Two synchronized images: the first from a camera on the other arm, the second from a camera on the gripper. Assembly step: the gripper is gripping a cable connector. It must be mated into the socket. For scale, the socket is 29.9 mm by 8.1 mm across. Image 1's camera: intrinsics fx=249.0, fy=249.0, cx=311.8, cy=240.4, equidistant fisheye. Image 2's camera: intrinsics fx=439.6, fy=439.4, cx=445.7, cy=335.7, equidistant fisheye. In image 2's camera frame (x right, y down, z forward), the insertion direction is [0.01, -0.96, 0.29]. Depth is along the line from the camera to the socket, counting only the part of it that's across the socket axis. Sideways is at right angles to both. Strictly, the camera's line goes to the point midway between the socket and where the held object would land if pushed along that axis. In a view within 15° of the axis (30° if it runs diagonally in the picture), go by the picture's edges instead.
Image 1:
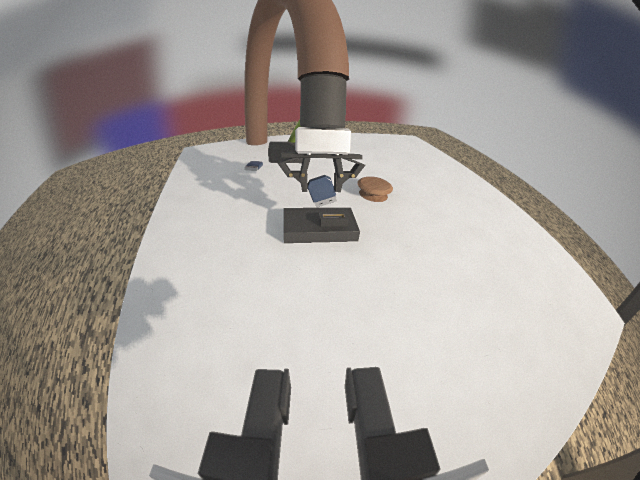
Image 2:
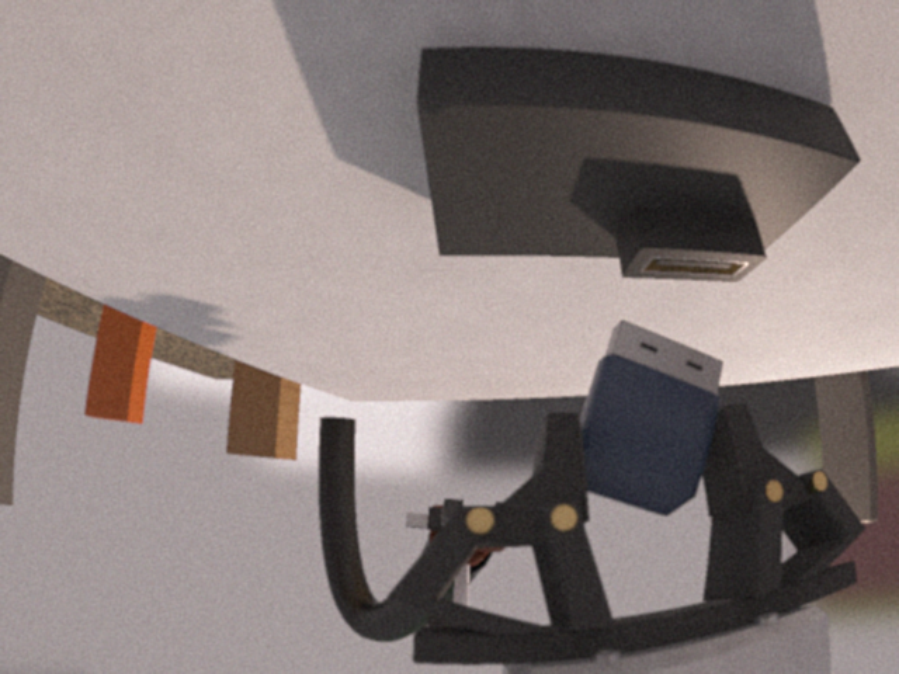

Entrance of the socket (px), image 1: (333, 215)
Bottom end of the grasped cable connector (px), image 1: (326, 203)
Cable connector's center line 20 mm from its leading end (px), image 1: (322, 190)
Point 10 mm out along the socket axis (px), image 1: (334, 209)
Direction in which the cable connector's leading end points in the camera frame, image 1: [0.32, 0.70, 0.64]
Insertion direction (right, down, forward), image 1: [-0.04, 0.76, 0.65]
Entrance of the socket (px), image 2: (696, 267)
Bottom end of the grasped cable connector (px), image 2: (669, 344)
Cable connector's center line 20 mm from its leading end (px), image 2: (649, 422)
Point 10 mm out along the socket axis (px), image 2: (703, 301)
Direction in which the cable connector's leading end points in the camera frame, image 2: [0.37, -0.89, 0.25]
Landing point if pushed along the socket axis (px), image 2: (657, 265)
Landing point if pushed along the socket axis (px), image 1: (325, 216)
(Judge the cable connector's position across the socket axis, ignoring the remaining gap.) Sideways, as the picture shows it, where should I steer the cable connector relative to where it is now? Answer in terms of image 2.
Further right
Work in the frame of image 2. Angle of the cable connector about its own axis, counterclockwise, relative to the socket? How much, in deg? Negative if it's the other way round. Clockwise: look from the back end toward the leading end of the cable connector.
-1
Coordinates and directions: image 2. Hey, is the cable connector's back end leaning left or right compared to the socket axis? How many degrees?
18 deg left
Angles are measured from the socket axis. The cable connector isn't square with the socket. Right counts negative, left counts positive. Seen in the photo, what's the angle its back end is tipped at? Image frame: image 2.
18°
